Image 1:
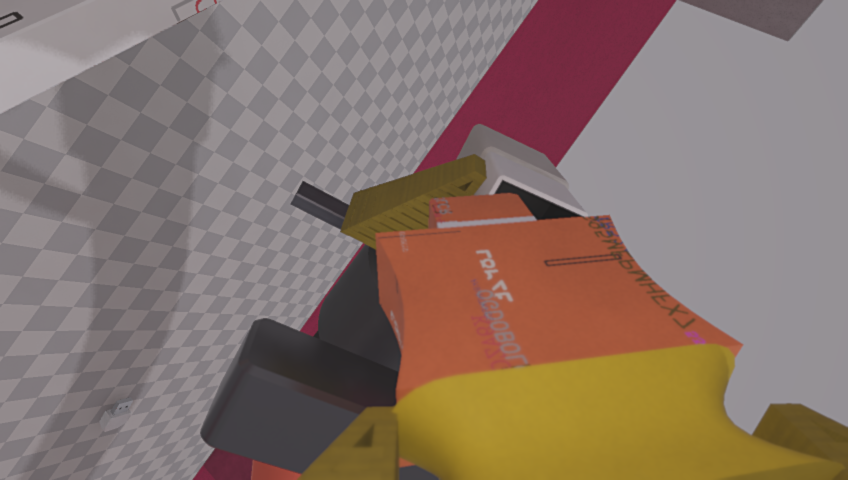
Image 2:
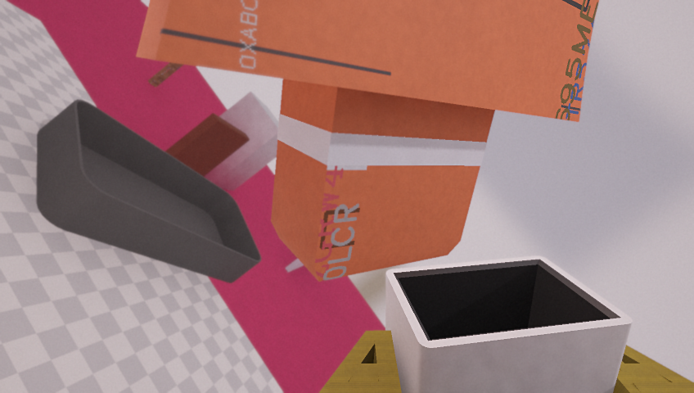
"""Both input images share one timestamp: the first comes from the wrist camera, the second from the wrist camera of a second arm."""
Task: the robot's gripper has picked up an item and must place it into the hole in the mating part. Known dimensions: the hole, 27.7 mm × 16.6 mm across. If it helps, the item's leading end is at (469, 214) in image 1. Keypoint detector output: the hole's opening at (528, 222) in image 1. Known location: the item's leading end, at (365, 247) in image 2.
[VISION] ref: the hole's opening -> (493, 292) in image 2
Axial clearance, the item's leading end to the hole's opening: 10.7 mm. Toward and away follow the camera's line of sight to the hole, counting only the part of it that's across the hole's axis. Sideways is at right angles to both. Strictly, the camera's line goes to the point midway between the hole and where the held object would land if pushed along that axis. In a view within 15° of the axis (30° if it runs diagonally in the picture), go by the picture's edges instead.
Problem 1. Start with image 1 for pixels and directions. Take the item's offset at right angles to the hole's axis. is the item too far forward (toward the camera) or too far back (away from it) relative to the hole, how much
too far forward, 15.5 mm
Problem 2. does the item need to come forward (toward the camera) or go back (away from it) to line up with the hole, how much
back, 15.5 mm
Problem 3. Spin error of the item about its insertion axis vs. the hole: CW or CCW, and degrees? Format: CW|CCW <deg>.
CCW 25
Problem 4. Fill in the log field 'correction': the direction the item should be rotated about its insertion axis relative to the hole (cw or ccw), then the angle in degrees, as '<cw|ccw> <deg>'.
cw 25
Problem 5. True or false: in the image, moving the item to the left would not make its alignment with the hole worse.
False
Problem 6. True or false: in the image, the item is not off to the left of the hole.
False
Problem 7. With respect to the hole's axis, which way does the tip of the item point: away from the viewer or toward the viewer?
Toward
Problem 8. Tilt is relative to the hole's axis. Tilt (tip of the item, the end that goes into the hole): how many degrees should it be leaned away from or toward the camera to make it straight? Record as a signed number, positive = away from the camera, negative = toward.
8°
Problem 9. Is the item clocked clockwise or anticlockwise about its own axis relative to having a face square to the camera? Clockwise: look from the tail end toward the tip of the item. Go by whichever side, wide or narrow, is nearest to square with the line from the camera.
Clockwise
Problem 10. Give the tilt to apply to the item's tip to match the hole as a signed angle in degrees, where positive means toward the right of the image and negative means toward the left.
+6°
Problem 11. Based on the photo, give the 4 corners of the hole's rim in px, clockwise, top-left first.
(503, 182), (580, 217), (550, 258), (476, 227)
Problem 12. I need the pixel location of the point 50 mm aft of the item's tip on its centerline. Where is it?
(538, 351)
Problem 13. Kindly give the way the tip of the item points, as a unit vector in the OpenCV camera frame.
[-0.16, -0.56, 0.82]
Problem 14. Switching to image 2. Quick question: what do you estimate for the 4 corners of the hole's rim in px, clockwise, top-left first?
(398, 274), (538, 261), (612, 315), (431, 336)
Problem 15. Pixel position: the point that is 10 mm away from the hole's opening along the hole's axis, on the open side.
(500, 237)
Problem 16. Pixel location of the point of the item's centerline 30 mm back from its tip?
(405, 20)
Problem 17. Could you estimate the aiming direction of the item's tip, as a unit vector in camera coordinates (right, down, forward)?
[-0.14, 0.94, 0.30]
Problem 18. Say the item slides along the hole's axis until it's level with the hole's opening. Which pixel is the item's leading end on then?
(366, 309)
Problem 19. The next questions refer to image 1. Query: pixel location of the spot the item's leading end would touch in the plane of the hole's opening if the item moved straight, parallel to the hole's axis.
(465, 198)
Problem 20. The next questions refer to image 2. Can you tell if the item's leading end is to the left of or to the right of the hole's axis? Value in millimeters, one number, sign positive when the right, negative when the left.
-19.4
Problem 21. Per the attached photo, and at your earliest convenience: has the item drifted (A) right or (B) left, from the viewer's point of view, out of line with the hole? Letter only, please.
B
